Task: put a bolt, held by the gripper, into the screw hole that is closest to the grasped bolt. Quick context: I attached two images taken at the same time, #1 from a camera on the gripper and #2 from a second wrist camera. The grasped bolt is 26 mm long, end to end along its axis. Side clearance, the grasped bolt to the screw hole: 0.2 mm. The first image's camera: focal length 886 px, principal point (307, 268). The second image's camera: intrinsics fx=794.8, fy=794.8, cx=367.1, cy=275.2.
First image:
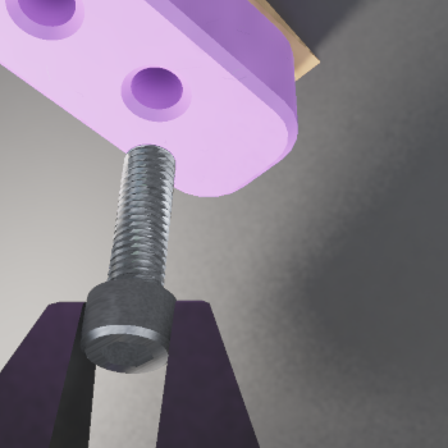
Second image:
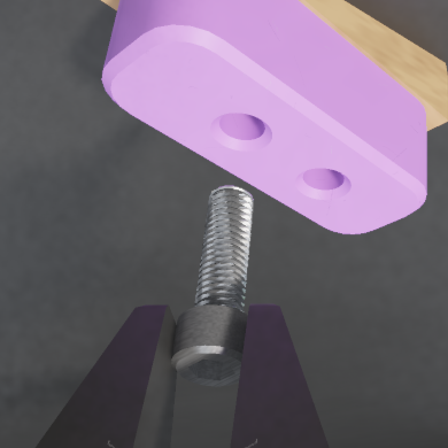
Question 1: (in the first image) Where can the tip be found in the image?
(150, 160)
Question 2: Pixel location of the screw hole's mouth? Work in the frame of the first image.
(156, 94)
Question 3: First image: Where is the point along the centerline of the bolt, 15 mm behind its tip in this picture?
(137, 266)
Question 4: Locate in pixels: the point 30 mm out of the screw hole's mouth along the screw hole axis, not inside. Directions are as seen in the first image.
(137, 276)
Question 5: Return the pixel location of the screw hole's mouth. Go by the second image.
(241, 132)
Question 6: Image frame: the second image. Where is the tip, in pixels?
(231, 199)
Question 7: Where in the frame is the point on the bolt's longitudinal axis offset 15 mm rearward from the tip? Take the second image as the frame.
(220, 293)
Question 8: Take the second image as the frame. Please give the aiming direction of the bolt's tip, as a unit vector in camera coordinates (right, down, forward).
[-0.01, -0.82, 0.57]
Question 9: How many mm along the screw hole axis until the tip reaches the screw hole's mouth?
11.5 mm
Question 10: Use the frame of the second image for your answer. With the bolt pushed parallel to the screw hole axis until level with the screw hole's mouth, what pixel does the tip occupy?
(240, 129)
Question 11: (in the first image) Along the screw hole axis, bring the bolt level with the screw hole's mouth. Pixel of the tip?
(157, 98)
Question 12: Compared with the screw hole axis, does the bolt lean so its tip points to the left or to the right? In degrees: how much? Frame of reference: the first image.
1° right
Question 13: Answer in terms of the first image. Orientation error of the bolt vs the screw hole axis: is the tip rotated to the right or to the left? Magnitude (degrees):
1° right
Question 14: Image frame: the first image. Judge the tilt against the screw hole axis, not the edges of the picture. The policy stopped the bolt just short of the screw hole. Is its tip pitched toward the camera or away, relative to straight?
Its tip is pitched toward the camera.
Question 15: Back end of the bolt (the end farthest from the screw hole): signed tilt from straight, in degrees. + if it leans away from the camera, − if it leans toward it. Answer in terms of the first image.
8°
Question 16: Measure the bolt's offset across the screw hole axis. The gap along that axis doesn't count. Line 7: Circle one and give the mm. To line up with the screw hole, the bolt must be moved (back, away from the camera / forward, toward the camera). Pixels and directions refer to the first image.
Forward, toward the camera, 0.7 mm
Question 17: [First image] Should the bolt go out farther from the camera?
No
